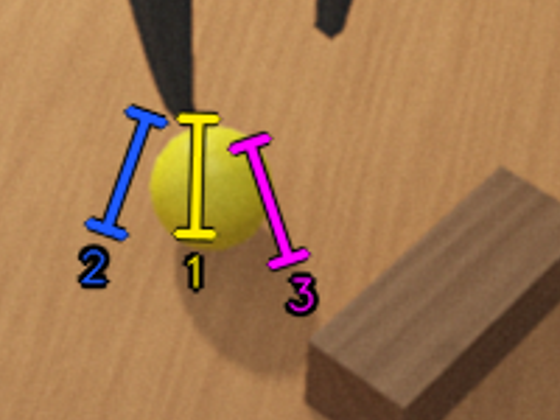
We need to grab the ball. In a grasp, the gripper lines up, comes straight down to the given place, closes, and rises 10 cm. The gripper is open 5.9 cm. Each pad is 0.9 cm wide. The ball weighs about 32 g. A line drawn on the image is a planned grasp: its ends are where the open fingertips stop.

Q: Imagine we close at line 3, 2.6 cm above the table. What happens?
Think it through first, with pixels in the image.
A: Open fingertips: [249, 143] and [288, 259]
Way in: a finger hits the ball at [238, 139].
Answer: A finger hits the ball on the way in.
